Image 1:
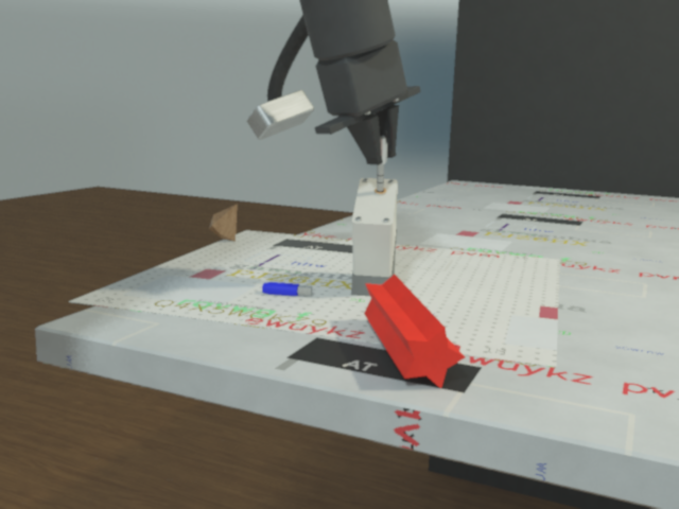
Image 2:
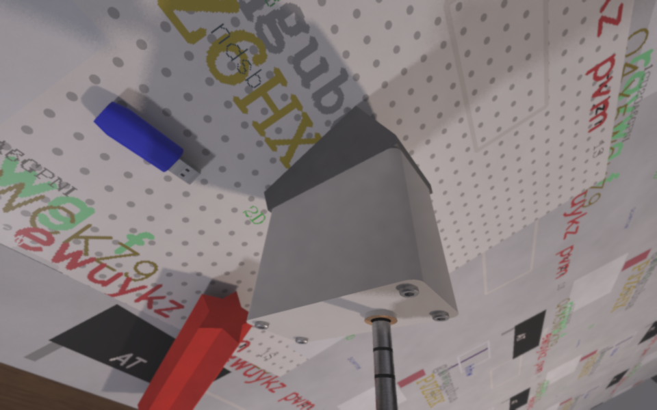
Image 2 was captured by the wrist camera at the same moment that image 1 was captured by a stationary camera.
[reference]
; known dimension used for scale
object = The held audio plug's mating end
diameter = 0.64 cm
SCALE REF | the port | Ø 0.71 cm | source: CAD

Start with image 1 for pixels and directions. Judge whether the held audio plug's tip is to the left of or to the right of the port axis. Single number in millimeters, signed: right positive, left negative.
-0.3
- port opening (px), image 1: [380, 190]
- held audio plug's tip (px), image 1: [380, 190]
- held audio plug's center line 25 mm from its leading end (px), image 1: [380, 166]
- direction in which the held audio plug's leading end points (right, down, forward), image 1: [0.02, 0.79, 0.61]
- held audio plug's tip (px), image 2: [380, 321]
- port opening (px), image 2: [380, 320]
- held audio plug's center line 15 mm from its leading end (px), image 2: [384, 370]
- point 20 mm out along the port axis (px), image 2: [385, 388]
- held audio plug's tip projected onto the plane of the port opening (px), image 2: [380, 320]
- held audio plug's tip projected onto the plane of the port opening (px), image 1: [380, 190]
